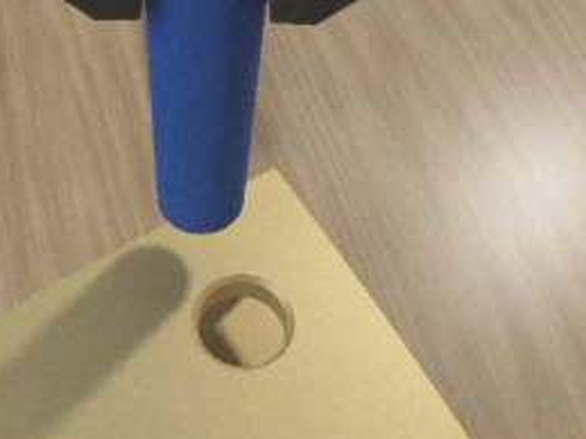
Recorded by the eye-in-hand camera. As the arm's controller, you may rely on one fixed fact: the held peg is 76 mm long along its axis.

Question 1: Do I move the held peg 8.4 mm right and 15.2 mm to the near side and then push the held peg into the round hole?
Yes. It's already straight, so go ahead.
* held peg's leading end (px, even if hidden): (200,202)
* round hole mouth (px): (243,321)
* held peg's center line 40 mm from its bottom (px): (204,30)
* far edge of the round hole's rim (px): (246,279)
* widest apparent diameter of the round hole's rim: 92 px
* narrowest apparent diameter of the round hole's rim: 84 px
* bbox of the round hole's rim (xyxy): [197, 279, 288, 364]
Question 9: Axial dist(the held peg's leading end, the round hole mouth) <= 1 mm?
no
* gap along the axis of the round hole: 11.2 mm
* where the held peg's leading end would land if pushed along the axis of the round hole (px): (199,234)
